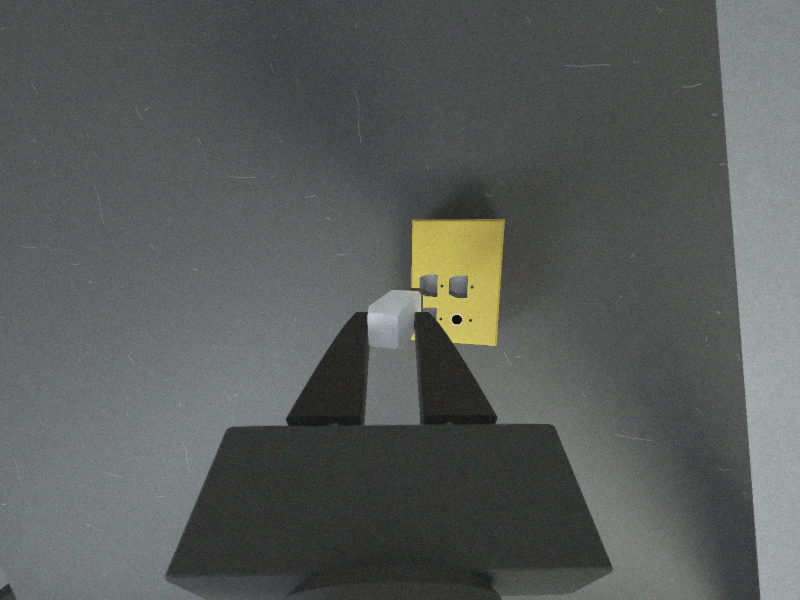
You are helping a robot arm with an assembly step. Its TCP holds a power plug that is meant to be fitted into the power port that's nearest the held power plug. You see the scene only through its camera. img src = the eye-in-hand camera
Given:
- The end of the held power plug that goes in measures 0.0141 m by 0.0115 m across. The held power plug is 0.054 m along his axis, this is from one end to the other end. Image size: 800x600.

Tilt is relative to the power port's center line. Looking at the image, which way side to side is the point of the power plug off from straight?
Right

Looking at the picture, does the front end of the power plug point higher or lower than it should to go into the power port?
higher

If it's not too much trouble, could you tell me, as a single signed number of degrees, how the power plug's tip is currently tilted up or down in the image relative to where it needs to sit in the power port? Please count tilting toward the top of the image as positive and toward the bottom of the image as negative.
+3°

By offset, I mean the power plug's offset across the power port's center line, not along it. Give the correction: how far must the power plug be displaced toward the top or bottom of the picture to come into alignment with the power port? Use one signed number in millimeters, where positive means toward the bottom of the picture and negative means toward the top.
-4 mm

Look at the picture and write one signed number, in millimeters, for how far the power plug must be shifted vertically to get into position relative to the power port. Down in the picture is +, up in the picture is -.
-4 mm

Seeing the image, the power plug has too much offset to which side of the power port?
The left
